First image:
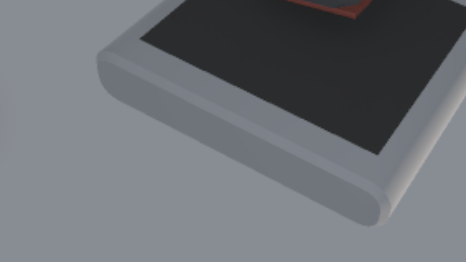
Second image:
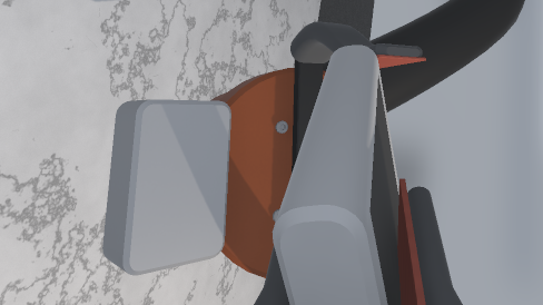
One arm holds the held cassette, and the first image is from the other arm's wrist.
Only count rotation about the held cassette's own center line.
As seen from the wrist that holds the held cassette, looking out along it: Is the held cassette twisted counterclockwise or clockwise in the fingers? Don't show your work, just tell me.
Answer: counterclockwise
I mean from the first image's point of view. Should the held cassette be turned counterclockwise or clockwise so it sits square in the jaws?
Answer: counterclockwise
